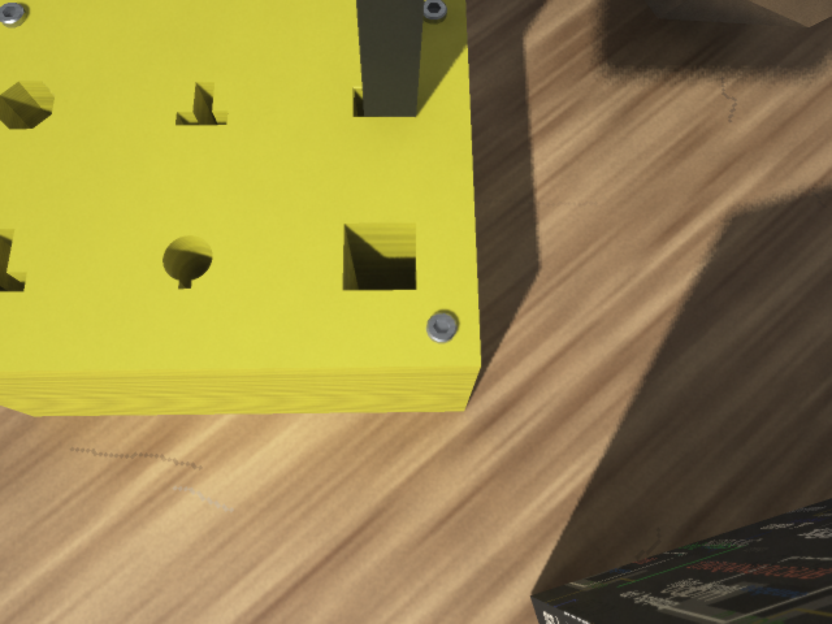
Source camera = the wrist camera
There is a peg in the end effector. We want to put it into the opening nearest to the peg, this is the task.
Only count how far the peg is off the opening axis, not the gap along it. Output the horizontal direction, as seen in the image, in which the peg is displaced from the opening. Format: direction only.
right
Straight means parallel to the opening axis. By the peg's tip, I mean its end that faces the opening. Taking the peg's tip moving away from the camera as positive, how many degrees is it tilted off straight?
5°
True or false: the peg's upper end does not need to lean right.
true
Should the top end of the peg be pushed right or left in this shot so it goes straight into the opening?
Left.
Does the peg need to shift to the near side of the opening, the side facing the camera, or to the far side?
far
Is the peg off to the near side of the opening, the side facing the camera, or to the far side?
near
